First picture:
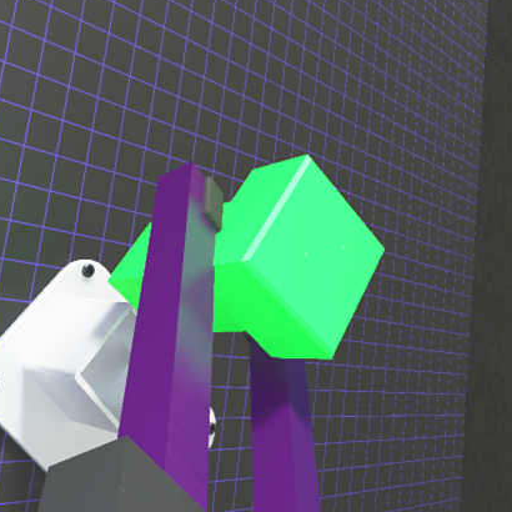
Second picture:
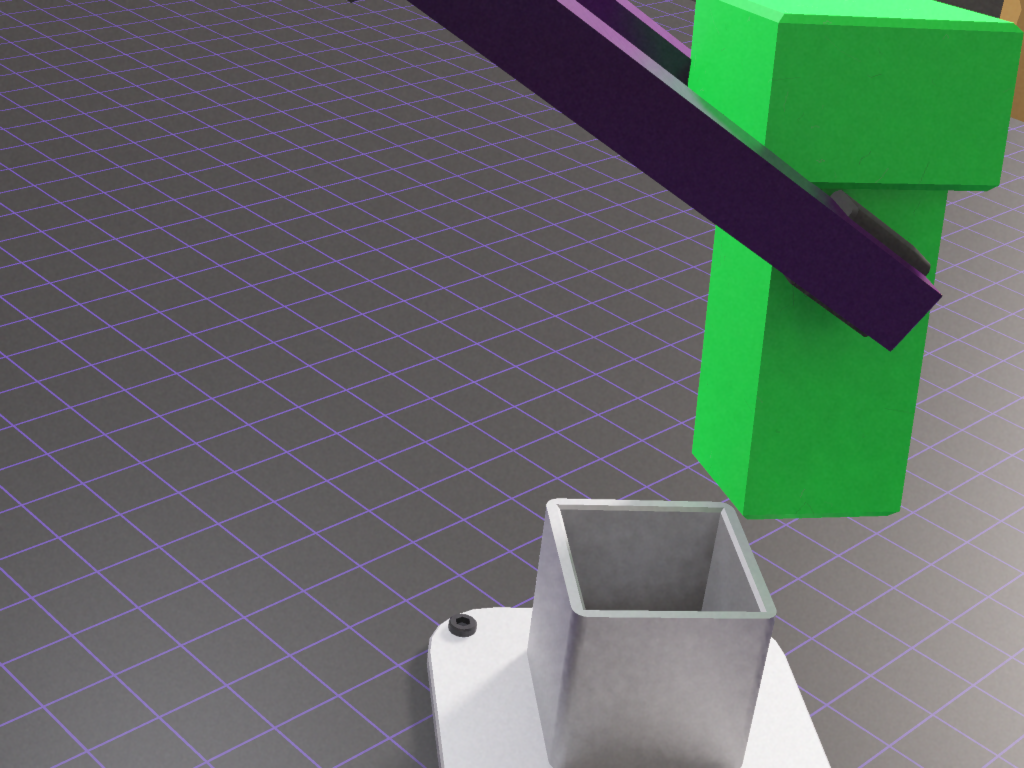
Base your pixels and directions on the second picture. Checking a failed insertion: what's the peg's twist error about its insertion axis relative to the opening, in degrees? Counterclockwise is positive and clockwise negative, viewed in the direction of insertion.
4°
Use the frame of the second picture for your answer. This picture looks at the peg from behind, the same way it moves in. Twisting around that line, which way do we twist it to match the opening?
Clockwise.
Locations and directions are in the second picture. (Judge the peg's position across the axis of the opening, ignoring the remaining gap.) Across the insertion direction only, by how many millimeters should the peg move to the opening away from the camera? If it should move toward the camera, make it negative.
-20.6 mm
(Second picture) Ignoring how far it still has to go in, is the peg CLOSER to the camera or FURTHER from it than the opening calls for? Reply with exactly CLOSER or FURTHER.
FURTHER
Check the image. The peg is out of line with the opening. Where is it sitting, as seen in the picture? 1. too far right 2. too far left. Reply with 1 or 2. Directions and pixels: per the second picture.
1
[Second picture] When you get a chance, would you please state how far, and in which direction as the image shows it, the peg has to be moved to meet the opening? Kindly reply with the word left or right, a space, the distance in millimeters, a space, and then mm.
left 16.1 mm
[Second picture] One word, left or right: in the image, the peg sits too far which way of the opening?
right
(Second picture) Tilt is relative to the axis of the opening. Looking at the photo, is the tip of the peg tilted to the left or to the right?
To the right.
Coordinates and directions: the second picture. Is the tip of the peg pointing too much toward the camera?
Yes
